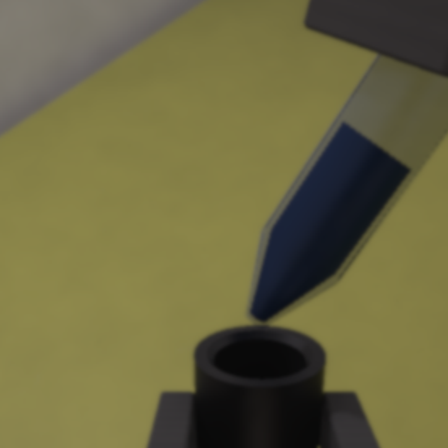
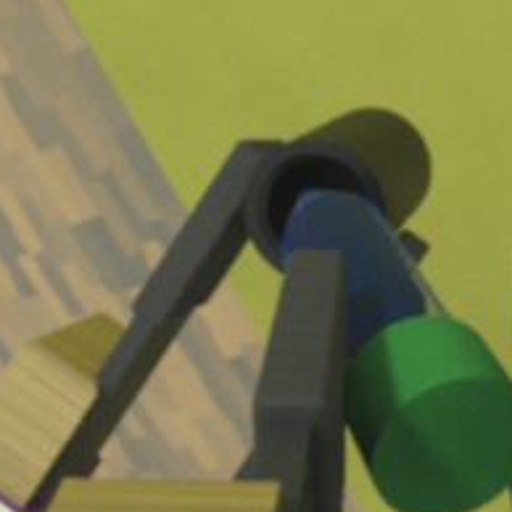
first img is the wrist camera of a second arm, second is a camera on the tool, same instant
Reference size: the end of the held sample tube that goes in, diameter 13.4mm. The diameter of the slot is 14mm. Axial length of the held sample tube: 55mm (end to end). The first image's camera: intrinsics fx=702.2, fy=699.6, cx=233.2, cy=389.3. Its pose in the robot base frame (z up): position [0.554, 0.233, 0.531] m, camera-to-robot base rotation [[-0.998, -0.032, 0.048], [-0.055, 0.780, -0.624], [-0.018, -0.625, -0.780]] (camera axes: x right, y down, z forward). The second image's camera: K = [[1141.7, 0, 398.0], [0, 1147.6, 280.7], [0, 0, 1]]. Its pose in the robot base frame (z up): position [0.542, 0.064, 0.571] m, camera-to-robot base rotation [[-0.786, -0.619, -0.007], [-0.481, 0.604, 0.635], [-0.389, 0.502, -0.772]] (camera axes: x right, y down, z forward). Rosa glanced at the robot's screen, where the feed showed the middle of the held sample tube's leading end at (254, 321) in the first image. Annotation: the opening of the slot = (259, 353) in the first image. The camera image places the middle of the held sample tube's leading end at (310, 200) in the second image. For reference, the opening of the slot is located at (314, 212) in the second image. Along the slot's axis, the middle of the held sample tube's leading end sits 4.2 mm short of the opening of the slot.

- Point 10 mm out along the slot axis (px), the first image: (261, 292)
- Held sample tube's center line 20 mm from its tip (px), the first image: (332, 209)
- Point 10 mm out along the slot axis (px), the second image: (293, 228)
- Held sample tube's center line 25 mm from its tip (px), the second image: (364, 294)
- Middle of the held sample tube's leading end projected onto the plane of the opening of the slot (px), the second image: (318, 194)
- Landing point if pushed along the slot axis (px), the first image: (254, 345)
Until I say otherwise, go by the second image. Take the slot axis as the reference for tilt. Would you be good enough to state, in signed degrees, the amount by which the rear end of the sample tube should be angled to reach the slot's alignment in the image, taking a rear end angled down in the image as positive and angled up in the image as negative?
-14°
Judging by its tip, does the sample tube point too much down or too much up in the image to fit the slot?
up
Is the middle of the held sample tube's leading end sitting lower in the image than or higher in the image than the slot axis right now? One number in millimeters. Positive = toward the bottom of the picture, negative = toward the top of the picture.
-2.5
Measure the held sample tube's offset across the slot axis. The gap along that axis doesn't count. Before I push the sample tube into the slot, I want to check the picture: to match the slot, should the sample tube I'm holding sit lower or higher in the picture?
lower
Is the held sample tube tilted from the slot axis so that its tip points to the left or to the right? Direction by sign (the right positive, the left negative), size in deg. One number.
-29
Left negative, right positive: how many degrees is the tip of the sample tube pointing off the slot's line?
-29°
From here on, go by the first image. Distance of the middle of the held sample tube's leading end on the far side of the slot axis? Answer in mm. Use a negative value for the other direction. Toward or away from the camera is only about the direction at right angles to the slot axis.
2.4
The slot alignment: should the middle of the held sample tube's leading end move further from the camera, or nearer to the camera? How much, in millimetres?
2.4 mm nearer
